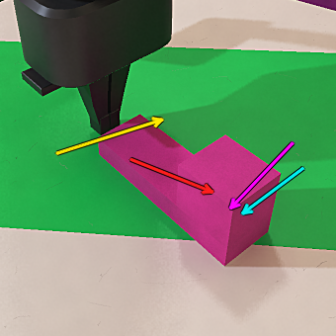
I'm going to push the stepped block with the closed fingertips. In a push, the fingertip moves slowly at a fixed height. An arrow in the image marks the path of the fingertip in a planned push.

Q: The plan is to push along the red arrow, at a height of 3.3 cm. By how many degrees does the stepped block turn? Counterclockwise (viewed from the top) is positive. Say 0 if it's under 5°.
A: 11
